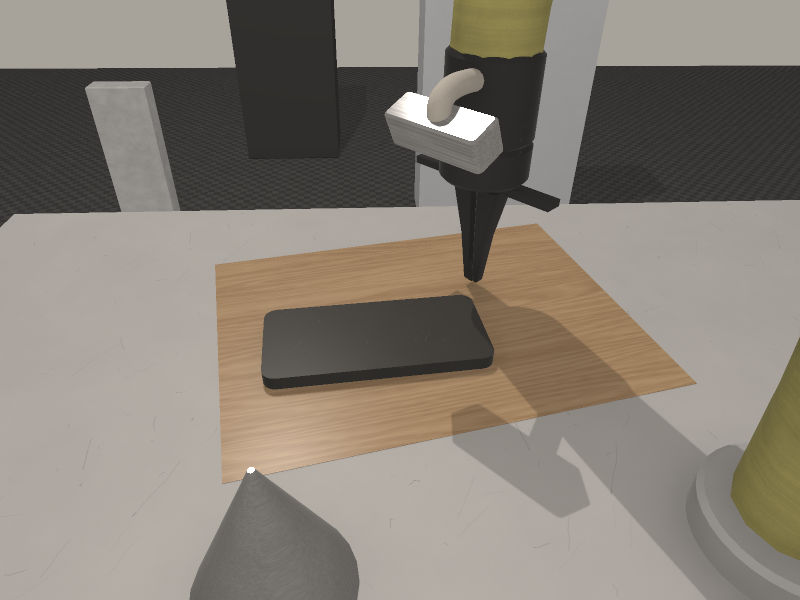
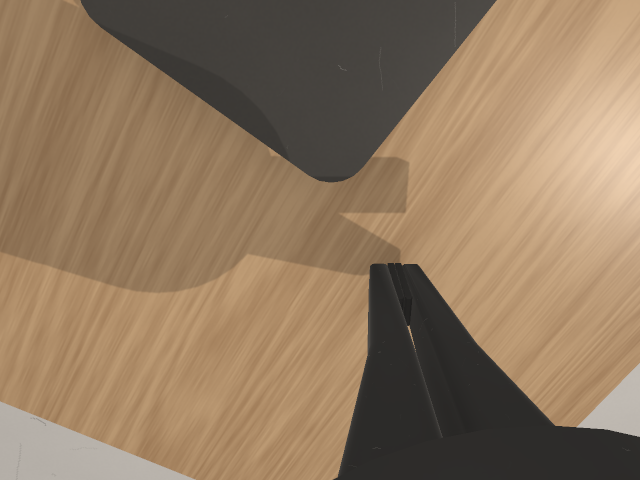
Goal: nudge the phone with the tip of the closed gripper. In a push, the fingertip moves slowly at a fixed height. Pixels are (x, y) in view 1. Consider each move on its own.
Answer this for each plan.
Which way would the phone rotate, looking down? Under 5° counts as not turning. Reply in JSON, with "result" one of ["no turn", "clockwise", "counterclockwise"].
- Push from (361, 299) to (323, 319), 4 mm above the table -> {"result": "counterclockwise"}
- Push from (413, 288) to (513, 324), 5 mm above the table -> {"result": "clockwise"}
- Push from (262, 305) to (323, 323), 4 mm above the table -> {"result": "counterclockwise"}
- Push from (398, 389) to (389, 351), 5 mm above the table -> {"result": "counterclockwise"}
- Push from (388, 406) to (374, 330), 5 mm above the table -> {"result": "no turn"}
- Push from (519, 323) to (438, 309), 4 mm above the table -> {"result": "counterclockwise"}
